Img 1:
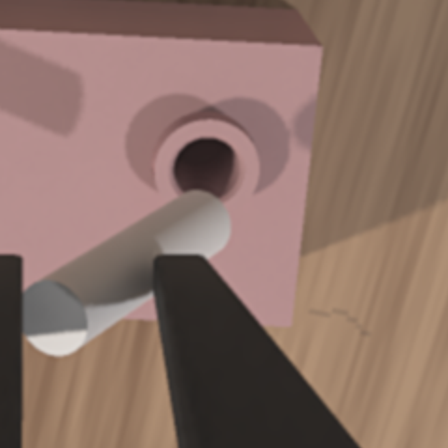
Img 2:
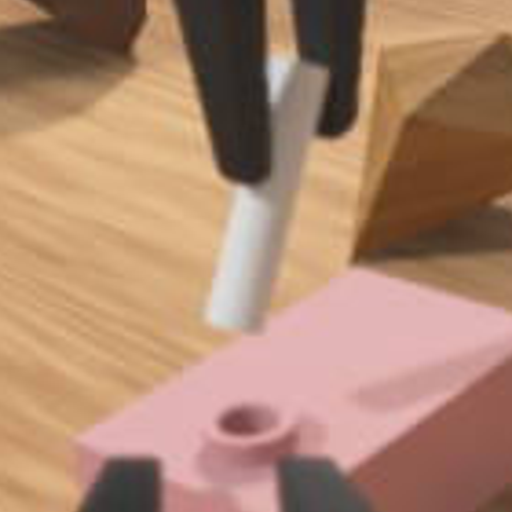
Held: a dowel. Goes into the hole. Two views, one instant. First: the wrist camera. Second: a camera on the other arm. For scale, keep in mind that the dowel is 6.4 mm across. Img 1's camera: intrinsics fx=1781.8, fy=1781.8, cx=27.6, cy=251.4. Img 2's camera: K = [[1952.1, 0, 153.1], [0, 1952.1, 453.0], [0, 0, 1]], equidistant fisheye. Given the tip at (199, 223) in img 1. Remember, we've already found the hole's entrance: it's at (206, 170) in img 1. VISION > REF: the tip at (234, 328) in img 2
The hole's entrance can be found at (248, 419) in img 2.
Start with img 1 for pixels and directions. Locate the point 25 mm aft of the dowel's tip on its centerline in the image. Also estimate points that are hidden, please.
(77, 302)
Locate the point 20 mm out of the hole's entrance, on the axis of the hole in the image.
(228, 236)
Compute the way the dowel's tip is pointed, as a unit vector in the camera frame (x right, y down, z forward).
[0.49, -0.28, 0.83]
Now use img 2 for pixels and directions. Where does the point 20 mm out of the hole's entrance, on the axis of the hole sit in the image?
(232, 253)
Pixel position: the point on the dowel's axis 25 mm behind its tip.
(290, 102)
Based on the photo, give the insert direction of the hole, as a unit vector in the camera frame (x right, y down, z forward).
[0.11, 0.85, 0.51]
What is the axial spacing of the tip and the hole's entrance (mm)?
9.9 mm
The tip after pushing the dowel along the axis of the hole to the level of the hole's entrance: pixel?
(242, 408)
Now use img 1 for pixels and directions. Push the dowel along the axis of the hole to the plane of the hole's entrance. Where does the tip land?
(190, 191)
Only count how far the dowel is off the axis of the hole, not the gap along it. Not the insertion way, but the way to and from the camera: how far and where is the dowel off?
1.6 mm too far from the camera
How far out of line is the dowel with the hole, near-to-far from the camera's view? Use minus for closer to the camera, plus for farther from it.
+1.6 mm
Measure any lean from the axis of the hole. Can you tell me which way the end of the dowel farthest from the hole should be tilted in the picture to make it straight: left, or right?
Right
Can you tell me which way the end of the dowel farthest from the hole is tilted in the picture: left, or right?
Left
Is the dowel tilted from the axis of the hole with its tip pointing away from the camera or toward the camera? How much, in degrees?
away, 10.9°
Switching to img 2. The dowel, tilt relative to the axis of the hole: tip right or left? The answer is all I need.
left
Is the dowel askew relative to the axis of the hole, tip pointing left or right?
left
